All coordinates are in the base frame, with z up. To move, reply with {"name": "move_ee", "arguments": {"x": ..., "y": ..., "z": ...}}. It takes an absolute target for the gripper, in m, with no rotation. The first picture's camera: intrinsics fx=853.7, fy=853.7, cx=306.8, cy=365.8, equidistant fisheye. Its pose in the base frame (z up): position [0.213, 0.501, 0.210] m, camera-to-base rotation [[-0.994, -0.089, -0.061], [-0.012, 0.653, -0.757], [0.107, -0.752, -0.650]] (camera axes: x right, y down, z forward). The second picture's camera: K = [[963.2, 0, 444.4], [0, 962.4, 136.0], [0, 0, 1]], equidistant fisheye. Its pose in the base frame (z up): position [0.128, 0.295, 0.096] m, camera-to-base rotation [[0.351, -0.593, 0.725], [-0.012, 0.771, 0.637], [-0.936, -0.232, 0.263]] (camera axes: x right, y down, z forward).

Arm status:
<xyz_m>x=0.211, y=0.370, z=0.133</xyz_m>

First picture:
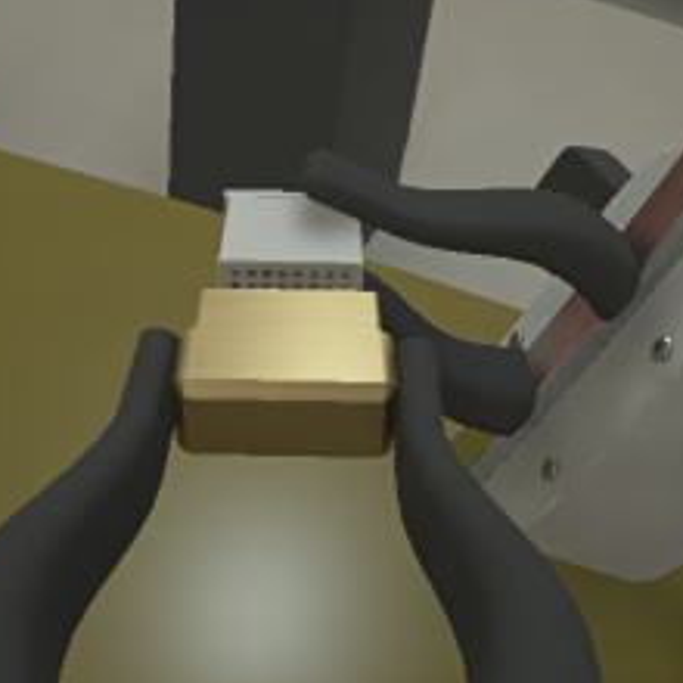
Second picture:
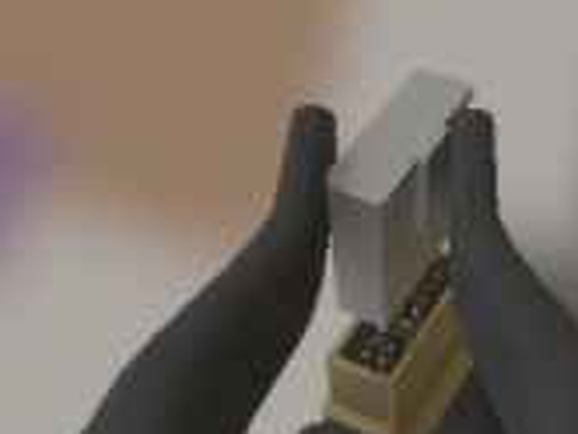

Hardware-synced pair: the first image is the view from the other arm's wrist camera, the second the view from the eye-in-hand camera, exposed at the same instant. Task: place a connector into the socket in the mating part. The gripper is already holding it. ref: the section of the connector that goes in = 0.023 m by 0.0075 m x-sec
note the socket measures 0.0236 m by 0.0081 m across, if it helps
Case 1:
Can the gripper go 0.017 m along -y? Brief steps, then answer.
Now at x=0.211, y=0.370, z=0.133
Move by x=0.000, y=-0.017, z=0.000
x: 0.211 + 0.000 = 0.211
y: 0.370 - 0.017 = 0.353
z: 0.133 + 0.000 = 0.133
Answer: {"name": "move_ee", "arguments": {"x": 0.211, "y": 0.353, "z": 0.133}}

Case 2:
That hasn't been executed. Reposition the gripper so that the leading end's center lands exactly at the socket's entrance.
{"name": "move_ee", "arguments": {"x": 0.211, "y": 0.380, "z": 0.133}}
